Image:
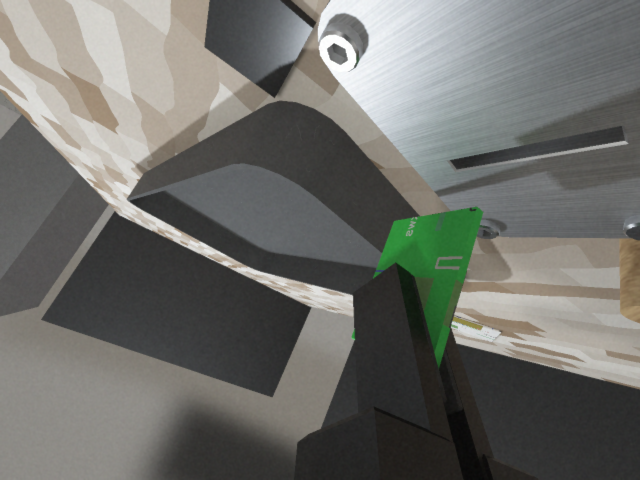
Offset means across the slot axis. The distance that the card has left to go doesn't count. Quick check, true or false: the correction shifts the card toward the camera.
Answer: True

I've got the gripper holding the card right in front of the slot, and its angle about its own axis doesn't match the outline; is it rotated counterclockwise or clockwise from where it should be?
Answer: It's rotated 10° counterclockwise from where it should be.

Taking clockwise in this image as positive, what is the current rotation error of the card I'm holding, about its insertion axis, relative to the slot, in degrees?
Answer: -10°

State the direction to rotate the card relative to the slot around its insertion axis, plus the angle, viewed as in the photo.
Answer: clockwise, 10°

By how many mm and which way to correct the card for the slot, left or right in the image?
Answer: 12.0 mm right
